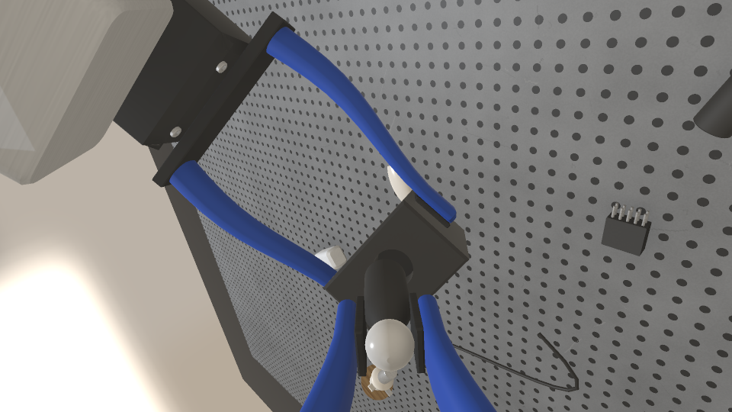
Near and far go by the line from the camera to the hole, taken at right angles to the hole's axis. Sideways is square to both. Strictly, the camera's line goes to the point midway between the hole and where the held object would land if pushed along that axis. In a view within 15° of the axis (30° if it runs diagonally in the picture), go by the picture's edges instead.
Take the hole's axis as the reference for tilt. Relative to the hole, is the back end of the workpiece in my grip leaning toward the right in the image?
Yes

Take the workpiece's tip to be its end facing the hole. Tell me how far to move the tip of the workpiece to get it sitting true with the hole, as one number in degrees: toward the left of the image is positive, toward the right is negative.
-13°

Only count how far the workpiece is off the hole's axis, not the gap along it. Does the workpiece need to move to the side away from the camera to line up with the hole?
Yes

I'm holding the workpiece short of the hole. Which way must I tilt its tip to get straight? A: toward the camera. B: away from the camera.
B

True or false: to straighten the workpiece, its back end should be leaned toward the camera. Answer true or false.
true

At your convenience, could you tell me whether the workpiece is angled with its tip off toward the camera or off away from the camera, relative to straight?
Toward

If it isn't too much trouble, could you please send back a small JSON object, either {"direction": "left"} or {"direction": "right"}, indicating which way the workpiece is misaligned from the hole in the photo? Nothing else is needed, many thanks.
{"direction": "left"}
